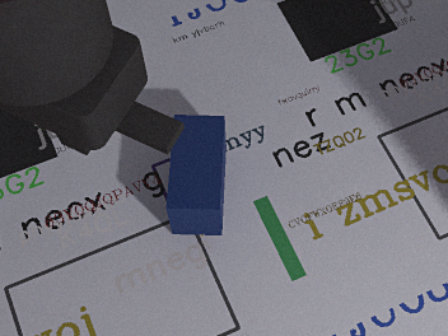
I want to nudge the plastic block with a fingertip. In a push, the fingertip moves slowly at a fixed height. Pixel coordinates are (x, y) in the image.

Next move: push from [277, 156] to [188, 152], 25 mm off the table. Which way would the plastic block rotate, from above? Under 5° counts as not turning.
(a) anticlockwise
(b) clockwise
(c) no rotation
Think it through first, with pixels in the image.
In the image, it goes mostly left.
The center of mass is at [198, 175]. Projected to the push's height, it's at [197, 171].
The push's line passes above the center of mass.
Pushing left, above the center of mass, turns it counterclockwise.
Answer: a
